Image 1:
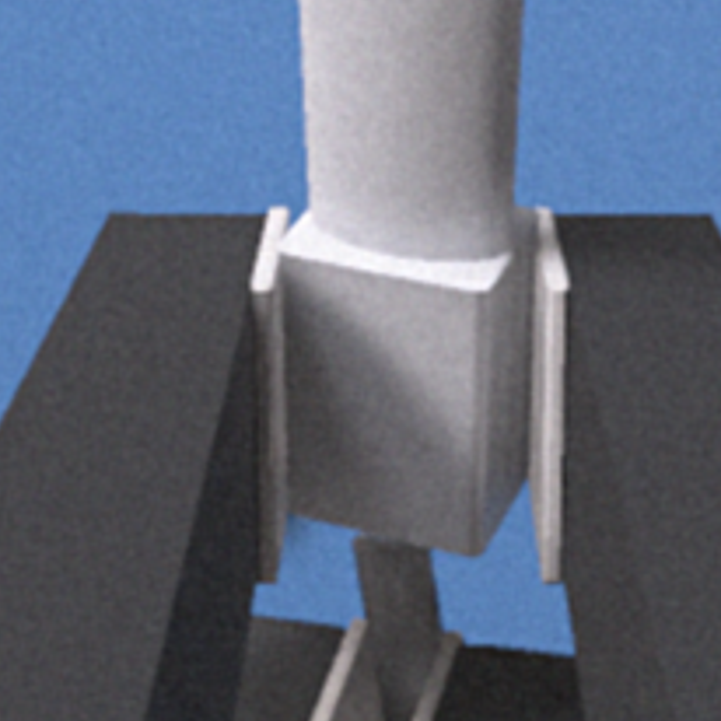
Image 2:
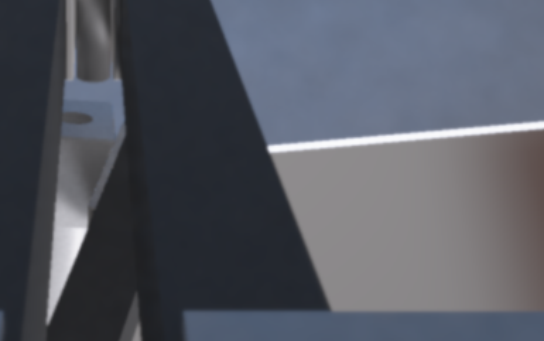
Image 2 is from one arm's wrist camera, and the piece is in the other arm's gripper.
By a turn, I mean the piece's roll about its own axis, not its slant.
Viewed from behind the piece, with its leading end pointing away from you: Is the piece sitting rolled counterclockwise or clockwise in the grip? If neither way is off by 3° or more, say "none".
clockwise
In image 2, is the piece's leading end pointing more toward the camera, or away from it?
toward
